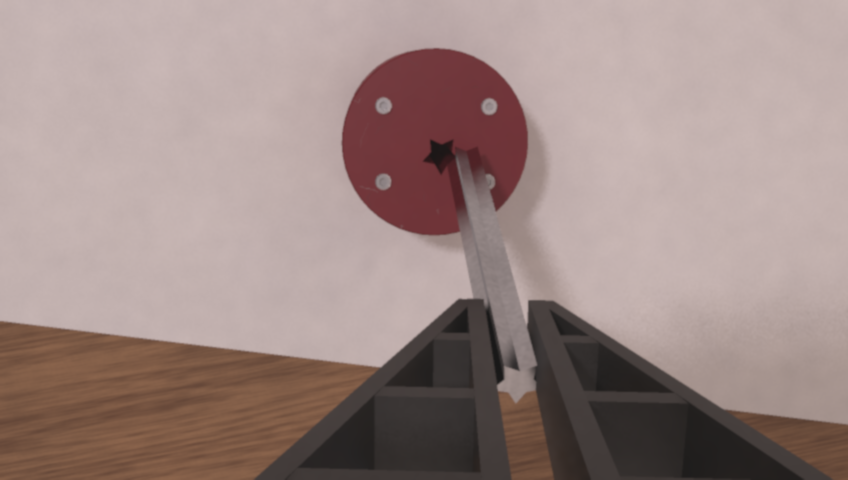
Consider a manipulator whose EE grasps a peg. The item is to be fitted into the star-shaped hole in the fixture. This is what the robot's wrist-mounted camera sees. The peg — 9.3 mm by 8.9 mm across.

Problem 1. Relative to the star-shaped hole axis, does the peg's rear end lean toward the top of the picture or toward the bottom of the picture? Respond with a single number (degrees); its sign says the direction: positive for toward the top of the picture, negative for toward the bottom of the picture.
-21
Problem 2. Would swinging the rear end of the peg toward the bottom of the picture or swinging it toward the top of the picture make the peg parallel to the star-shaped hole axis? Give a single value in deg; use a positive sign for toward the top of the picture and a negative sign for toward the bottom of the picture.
21
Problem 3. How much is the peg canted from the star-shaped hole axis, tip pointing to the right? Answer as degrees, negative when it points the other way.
-1
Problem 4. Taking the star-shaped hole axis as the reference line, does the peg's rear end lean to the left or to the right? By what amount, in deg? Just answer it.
Right, 1°
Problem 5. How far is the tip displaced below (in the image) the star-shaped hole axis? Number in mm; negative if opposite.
0
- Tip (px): [465, 160]
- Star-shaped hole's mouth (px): [441, 155]
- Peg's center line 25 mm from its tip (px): [477, 210]
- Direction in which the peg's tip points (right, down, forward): [-0.07, -0.55, 0.83]
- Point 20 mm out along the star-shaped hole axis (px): [448, 164]
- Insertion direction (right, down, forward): [-0.06, -0.21, 0.98]
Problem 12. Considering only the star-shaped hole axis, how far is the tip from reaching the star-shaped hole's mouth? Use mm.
Unclear from nearly end-on: probably 0 to 11 mm. A look from the side would help.
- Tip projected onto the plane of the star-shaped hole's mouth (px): [462, 156]
